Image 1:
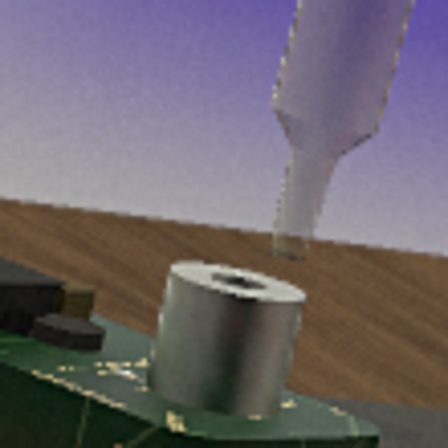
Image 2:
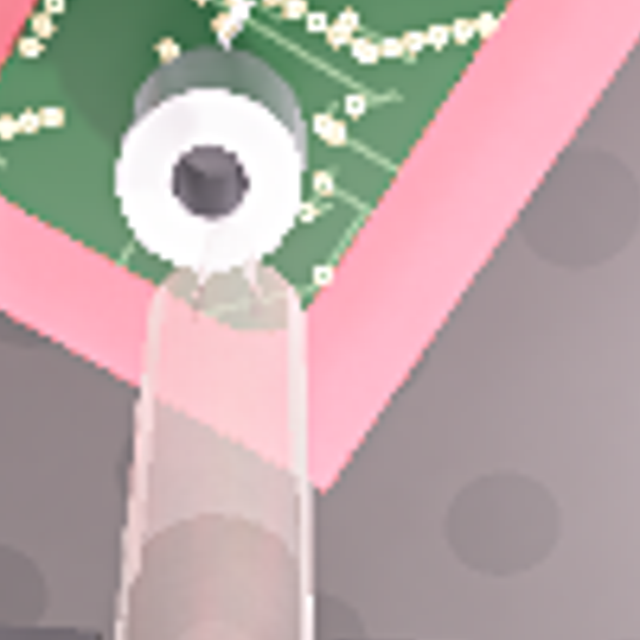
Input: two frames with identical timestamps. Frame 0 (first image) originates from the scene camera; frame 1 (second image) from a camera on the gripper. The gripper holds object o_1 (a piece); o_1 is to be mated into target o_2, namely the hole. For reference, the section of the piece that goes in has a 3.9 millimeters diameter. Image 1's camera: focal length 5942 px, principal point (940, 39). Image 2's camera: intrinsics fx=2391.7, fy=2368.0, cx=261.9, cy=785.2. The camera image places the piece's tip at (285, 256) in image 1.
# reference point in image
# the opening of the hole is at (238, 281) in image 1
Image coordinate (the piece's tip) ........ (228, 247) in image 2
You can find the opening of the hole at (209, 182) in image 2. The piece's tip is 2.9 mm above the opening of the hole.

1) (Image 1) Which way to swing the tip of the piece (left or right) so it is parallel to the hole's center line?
Right
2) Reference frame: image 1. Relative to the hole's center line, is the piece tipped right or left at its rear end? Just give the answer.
Right
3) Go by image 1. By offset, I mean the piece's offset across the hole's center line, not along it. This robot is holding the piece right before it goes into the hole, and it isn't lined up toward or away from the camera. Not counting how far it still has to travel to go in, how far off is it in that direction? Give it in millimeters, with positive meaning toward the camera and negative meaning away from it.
-0.8 mm
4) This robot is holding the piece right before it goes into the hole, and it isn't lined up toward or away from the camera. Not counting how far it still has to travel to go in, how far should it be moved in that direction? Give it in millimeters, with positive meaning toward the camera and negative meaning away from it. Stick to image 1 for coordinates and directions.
+0.8 mm
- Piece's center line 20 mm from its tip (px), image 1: (348, 30)
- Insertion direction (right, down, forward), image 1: [-0.23, 0.97, 0.11]
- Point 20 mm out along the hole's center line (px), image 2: (194, 296)
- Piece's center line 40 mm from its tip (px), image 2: (217, 559)
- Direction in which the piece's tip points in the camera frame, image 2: [0.00, -0.58, 0.82]
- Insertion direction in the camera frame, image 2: [0.02, -0.54, 0.84]
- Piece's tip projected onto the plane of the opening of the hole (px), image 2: (230, 232)
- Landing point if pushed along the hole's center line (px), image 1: (278, 288)
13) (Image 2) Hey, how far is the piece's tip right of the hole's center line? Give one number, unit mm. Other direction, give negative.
1.7
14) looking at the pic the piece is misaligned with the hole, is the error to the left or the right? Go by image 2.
to the right
